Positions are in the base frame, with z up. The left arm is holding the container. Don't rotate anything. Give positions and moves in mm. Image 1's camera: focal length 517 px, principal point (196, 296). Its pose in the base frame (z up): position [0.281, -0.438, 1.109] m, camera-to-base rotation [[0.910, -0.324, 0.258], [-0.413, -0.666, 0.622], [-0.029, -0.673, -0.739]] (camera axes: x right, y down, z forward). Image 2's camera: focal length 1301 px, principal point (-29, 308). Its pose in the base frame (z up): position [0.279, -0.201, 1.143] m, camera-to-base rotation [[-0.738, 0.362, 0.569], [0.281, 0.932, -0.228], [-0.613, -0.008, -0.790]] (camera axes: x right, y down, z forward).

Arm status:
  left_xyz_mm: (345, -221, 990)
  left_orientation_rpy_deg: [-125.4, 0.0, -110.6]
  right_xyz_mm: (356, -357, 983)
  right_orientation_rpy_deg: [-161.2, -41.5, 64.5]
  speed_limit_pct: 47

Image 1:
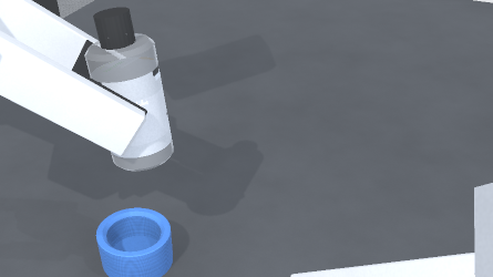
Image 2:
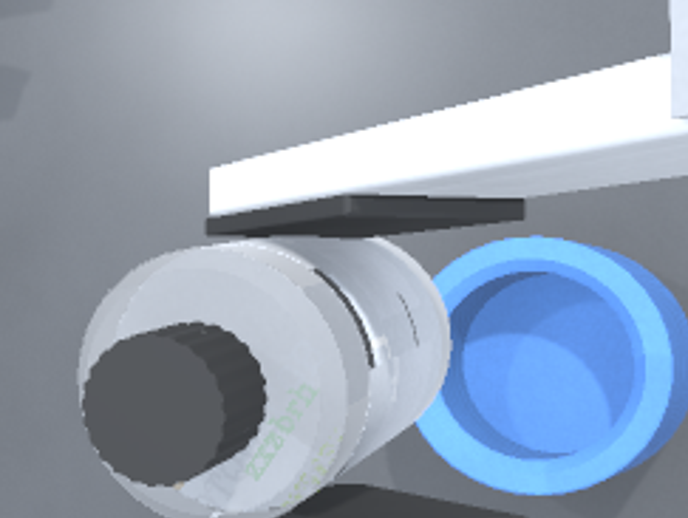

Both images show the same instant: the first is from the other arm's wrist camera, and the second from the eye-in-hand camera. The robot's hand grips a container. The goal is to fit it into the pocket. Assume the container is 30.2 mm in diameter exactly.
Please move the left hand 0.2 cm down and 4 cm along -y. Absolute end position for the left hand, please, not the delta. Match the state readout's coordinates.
(345, -261, 988)

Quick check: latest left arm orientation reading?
[-125.4, 0.0, -110.6]
